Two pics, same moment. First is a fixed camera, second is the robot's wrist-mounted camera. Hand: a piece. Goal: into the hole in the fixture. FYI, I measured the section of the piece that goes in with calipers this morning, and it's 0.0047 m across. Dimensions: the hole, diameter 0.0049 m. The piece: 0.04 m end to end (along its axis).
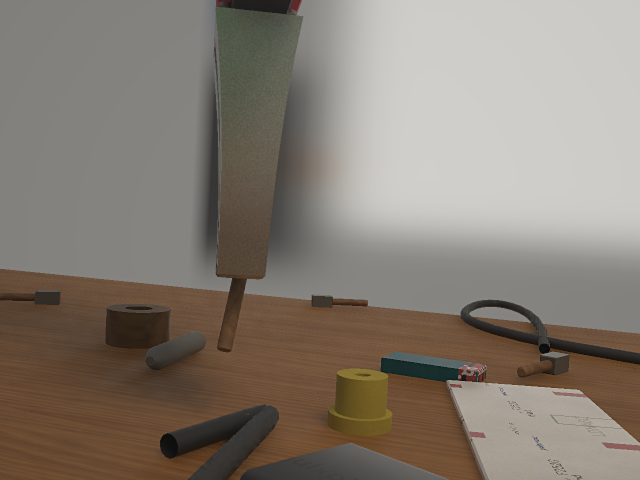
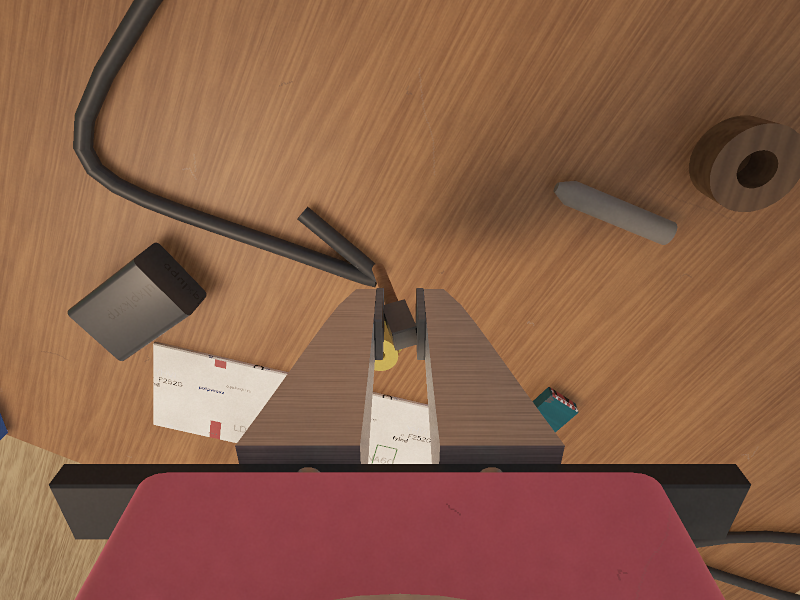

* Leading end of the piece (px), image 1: (223, 351)
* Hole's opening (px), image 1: (362, 374)
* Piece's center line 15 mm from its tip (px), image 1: (234, 304)
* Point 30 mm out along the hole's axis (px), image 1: (368, 279)
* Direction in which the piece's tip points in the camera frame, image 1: [-0.18, 0.94, -0.30]
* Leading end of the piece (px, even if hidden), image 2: (377, 267)
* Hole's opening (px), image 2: (379, 355)
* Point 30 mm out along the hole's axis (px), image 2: (371, 401)
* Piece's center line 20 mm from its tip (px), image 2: (390, 300)
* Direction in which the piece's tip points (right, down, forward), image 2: [-0.25, -0.61, 0.75]
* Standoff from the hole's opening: 6.0 mm
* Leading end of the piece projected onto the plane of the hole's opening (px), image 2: (379, 260)
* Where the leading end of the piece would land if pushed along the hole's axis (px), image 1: (222, 370)
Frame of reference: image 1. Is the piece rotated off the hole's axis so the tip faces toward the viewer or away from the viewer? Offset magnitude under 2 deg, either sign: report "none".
Toward
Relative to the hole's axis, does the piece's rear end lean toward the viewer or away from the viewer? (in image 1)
Away
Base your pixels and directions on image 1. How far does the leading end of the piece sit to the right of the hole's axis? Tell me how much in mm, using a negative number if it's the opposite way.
-43.5
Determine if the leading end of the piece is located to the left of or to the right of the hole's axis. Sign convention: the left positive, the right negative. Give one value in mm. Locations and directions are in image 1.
43.5
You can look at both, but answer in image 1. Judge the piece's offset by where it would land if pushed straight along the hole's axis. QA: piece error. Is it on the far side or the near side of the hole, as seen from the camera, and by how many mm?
Near side, 4.6 mm
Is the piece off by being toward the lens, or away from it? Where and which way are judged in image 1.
Toward the lens, 4.6 mm.
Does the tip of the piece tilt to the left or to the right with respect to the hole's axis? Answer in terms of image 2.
Left
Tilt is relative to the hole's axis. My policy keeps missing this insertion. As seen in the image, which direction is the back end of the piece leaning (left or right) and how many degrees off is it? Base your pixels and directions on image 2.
Right, 20 degrees
